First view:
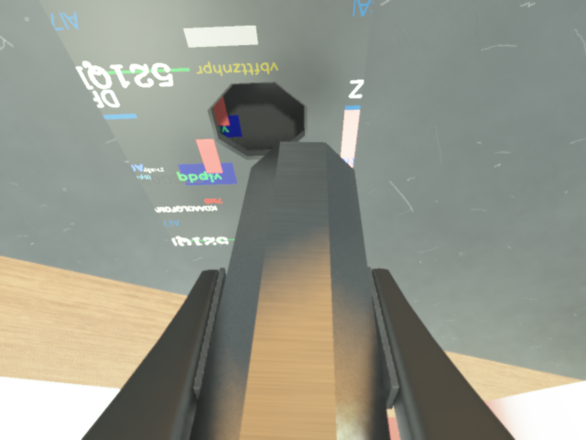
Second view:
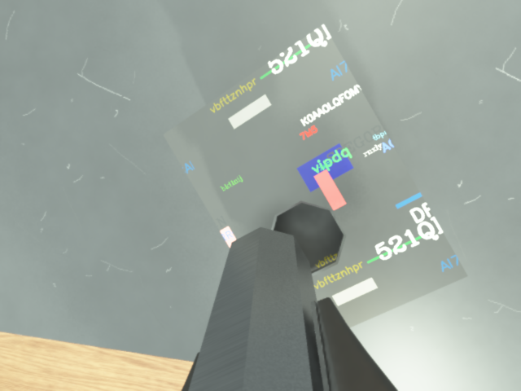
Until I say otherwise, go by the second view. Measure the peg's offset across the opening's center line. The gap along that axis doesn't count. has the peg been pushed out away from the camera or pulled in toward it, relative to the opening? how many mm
pushed out away from the camera, 9.2 mm

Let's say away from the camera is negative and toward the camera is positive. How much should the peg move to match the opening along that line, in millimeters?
+9.2 mm

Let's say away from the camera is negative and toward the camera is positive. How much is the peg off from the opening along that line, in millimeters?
-9.2 mm

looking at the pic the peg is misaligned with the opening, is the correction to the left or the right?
to the right

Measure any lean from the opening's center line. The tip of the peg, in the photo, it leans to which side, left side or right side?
left

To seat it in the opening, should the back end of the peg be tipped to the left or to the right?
left

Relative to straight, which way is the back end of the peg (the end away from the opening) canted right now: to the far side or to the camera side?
Far side

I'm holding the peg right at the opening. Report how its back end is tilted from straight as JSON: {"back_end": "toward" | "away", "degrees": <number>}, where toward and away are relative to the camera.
{"back_end": "away", "degrees": 6}

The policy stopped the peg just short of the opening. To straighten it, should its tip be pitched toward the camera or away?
Its tip should be pitched away from the camera.
